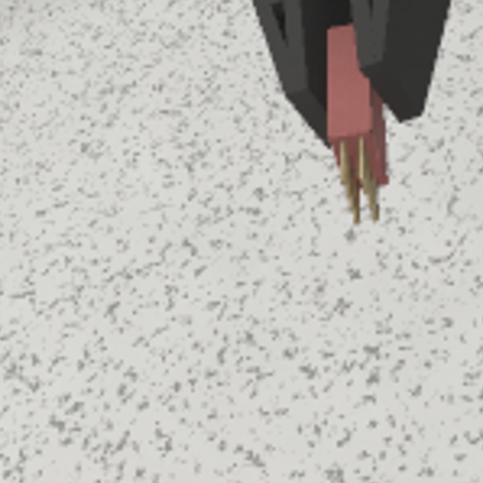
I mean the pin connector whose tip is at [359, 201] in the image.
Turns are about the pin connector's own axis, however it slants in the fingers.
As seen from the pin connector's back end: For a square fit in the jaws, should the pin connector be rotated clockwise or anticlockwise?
Clockwise
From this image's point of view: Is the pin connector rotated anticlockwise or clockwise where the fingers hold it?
Clockwise
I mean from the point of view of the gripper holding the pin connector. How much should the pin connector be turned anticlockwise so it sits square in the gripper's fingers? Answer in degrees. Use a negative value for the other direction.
-14
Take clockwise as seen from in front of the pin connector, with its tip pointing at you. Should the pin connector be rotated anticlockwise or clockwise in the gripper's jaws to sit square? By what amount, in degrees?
14° anticlockwise
